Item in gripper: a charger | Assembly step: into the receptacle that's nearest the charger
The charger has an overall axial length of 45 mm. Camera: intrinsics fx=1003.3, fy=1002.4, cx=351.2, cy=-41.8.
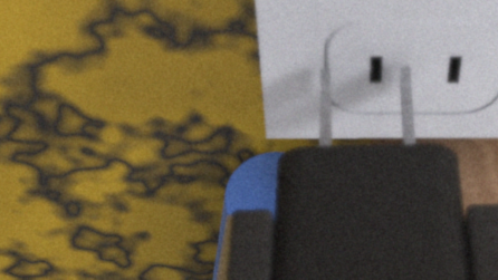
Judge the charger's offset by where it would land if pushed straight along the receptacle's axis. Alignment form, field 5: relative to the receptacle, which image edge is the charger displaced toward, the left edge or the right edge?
Left edge
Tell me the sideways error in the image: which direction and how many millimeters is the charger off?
Left, 8 mm
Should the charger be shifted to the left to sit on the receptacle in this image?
No
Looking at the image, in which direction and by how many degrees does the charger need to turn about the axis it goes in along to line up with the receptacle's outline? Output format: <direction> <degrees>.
clockwise 2
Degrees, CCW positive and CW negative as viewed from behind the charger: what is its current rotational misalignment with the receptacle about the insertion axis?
2°
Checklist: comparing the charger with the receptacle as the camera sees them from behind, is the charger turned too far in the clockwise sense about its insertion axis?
No
